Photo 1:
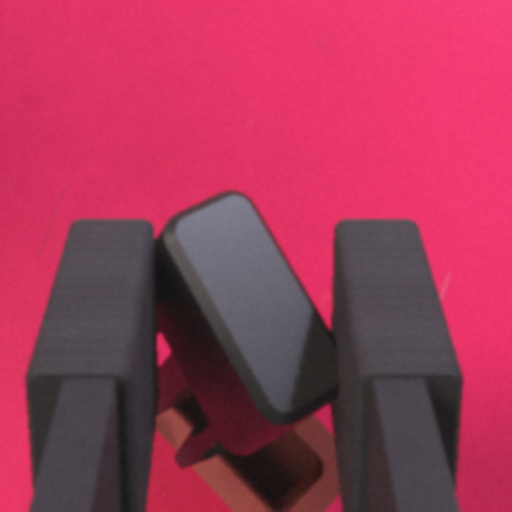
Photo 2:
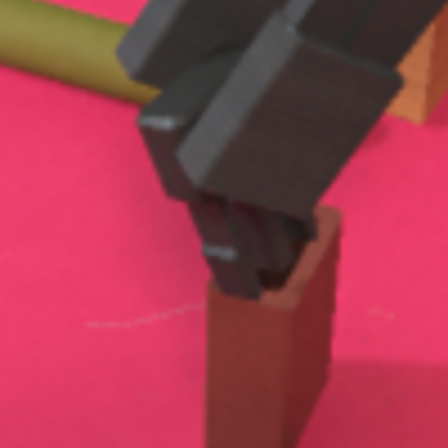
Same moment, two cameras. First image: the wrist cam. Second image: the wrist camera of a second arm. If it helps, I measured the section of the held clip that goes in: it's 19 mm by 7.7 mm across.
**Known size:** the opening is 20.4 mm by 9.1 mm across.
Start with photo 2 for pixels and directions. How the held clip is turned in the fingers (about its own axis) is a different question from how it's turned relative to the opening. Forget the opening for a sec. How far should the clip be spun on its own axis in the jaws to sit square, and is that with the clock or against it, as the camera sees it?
32 degrees with the clock
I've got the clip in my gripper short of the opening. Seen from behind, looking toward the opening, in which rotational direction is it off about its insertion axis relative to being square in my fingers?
Counter-clockwise
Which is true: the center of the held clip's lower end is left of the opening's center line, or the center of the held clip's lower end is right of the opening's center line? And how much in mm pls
left, 0.9 mm
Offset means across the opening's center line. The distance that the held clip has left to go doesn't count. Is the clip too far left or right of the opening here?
left
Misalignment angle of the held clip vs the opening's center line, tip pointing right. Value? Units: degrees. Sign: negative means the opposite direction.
20
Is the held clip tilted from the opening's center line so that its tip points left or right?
right
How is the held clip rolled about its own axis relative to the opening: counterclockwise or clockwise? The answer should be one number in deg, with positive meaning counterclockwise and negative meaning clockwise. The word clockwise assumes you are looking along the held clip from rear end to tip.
-16
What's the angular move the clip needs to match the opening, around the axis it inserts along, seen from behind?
16 degrees counterclockwise
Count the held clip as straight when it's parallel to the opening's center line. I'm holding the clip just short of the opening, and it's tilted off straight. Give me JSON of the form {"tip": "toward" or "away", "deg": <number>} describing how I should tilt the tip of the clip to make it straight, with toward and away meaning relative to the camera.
{"tip": "away", "deg": 9}
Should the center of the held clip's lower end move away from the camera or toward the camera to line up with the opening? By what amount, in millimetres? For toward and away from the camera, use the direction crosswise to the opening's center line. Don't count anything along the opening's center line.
away, 10.3 mm
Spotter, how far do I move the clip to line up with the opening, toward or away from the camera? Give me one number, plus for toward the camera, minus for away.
-10.3 mm
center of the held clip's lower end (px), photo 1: (172, 389)
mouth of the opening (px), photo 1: (246, 433)
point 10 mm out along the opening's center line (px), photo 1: (246, 437)
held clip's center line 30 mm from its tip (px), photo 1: (244, 315)
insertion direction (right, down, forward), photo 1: [0.00, 0.27, 0.96]
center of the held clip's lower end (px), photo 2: (271, 264)
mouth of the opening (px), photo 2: (277, 247)
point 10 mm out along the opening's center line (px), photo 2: (280, 202)
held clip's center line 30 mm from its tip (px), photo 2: (210, 107)
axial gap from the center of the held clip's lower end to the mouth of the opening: 5.9 mm
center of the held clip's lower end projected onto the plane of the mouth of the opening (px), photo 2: (269, 290)
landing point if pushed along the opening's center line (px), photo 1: (175, 389)
